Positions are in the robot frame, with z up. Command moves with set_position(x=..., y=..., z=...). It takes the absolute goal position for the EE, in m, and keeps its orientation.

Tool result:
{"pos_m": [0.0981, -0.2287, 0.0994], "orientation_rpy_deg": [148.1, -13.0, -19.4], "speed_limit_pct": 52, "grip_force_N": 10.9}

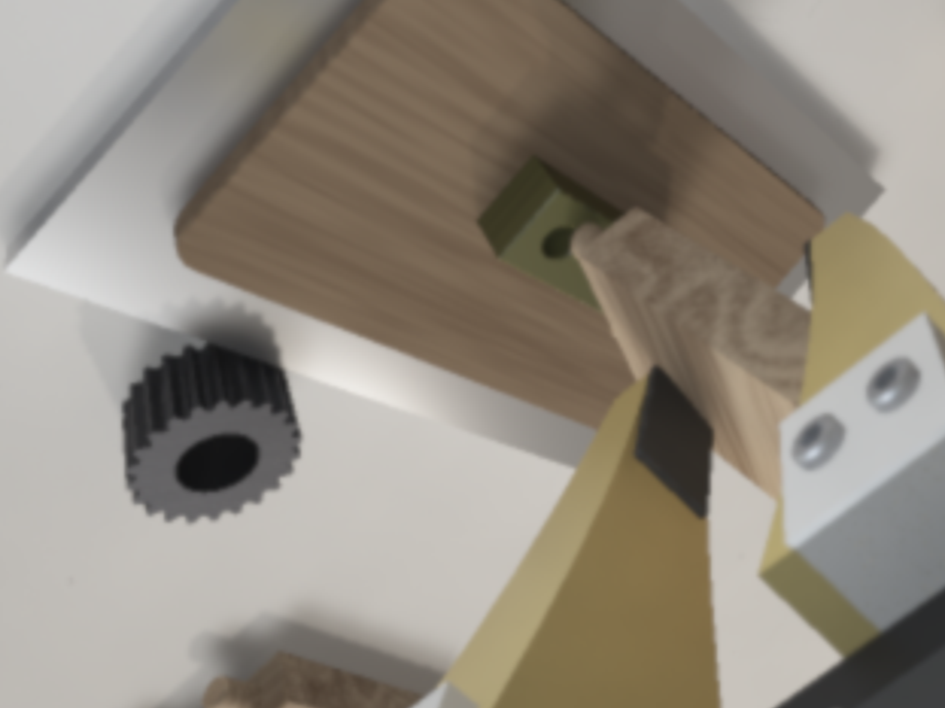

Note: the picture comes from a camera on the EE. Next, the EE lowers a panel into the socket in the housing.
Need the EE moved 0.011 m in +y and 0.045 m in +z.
set_position(x=0.0981, y=-0.2177, z=0.1444)
